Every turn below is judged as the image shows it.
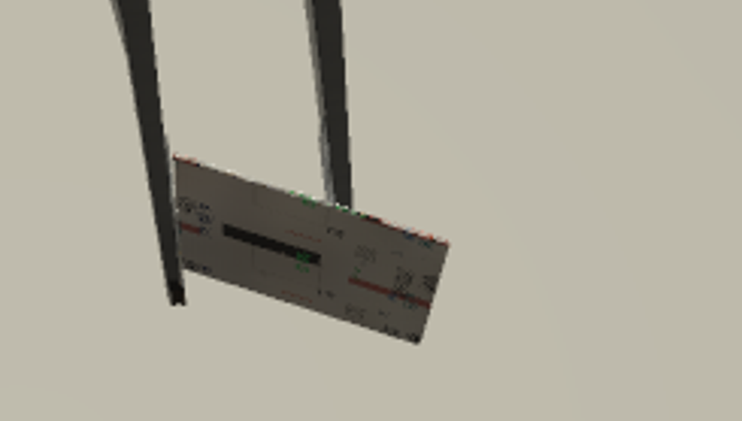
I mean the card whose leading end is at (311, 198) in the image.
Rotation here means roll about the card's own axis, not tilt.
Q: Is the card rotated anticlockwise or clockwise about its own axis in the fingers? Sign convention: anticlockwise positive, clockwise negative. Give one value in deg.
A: -25

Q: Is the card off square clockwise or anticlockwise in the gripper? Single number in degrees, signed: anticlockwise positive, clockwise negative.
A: -25
